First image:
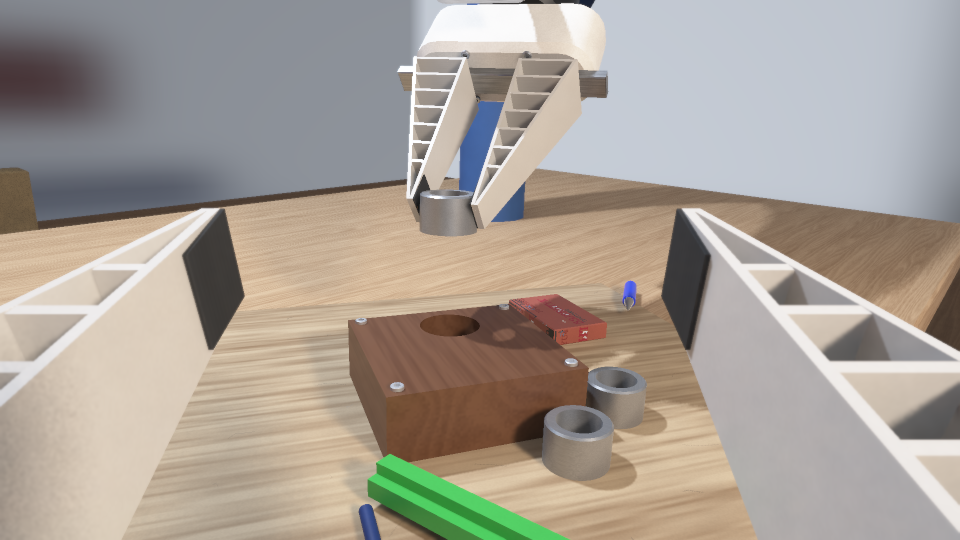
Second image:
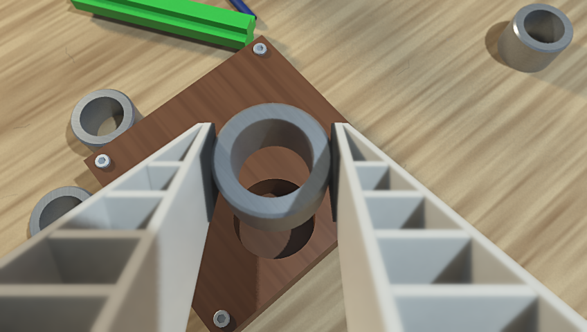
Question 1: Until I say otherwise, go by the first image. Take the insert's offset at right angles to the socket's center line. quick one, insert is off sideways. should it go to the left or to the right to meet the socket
to the right
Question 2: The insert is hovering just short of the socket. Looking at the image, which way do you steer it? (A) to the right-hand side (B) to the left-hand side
A
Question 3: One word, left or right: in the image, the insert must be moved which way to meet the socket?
right
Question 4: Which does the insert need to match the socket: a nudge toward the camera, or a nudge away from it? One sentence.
It needs a nudge toward the camera.
